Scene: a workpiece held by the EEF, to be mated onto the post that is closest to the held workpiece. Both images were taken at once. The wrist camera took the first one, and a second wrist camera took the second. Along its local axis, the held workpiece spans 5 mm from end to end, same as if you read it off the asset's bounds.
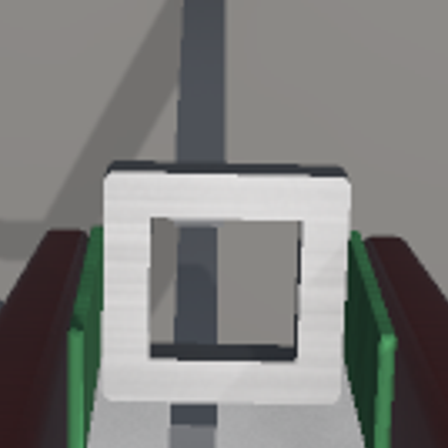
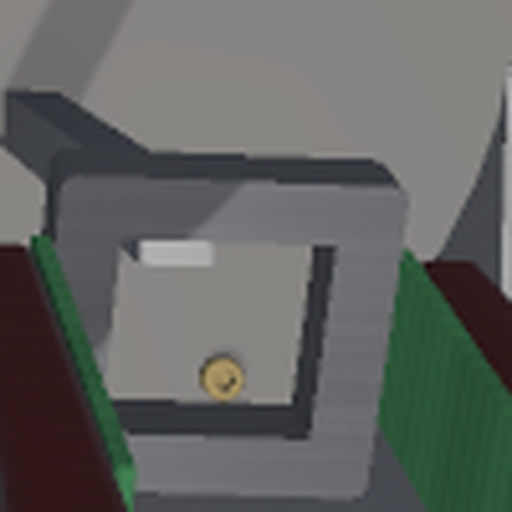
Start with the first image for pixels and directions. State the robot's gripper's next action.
Tilt the workpiece's back end 17° to the far side, pivoting on its leading end. Then push it straight on.
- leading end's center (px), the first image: x=223, y=275
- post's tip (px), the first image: x=199, y=204
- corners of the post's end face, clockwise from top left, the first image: x=173, y=182, x=225, y=183, x=224, y=226, x=173, y=225
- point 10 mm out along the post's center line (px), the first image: x=198, y=253
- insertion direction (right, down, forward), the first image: [0.00, -0.53, 0.85]
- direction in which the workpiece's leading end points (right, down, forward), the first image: [-0.02, -0.27, 0.96]
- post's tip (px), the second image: x=177, y=228
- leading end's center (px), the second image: x=201, y=307
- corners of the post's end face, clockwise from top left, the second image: x=142, y=189, x=215, y=192, x=212, y=267, x=139, y=264
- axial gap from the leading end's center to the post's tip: 18 mm
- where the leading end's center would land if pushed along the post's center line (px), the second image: x=142, y=258
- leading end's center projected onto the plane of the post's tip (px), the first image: x=223, y=187
